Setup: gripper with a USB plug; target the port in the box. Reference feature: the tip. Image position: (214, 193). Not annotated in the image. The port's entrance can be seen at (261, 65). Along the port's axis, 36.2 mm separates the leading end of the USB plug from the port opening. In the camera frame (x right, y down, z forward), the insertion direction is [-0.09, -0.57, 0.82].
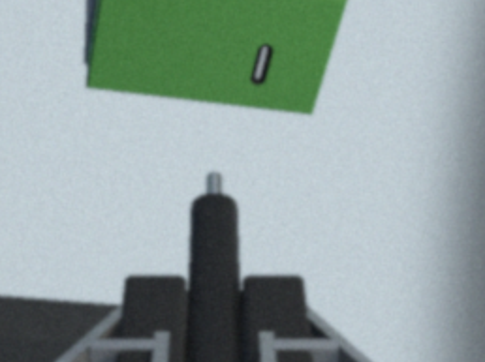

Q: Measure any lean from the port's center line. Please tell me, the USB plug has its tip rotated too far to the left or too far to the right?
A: Too far to the right.

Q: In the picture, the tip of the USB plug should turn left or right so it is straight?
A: left

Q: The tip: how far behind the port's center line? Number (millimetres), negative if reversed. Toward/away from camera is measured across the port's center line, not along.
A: -2.5

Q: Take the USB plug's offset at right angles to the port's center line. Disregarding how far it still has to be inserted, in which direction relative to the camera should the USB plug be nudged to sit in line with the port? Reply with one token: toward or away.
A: away

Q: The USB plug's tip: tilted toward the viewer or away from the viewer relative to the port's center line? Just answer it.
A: away

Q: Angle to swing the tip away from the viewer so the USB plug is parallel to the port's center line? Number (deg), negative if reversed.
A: -5

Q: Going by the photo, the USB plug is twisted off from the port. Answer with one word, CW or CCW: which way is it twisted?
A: CCW

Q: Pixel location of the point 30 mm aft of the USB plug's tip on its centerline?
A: (214, 335)

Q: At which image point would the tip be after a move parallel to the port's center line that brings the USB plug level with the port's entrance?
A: (196, 65)
